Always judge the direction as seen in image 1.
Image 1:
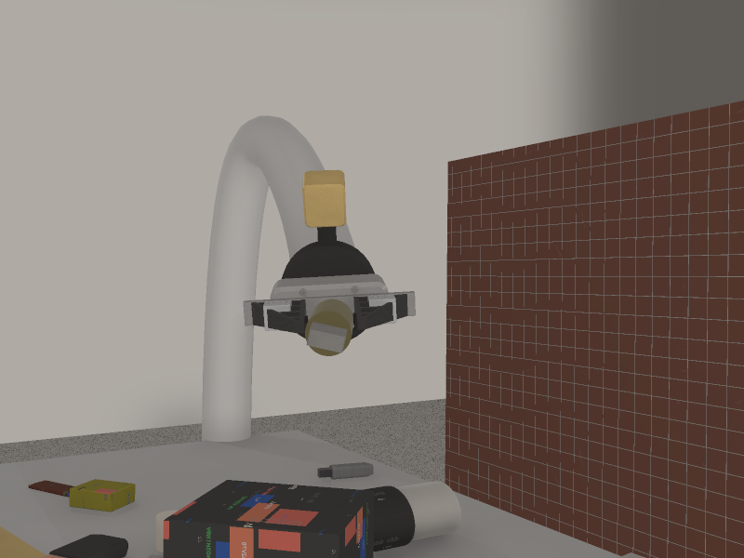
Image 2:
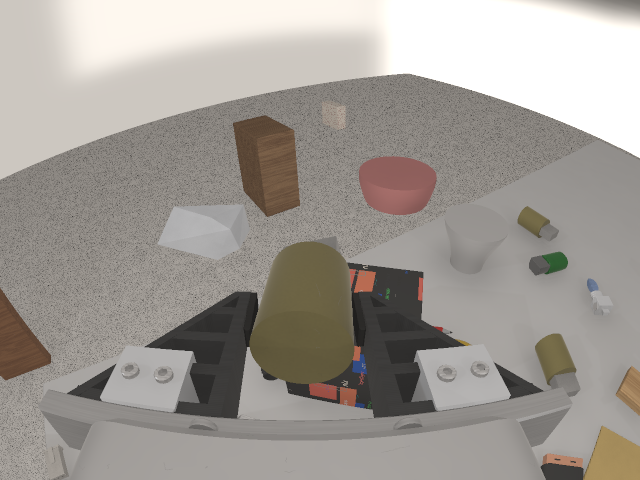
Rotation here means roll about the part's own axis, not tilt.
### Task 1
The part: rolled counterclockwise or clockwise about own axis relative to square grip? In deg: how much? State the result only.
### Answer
Clockwise, 15 deg
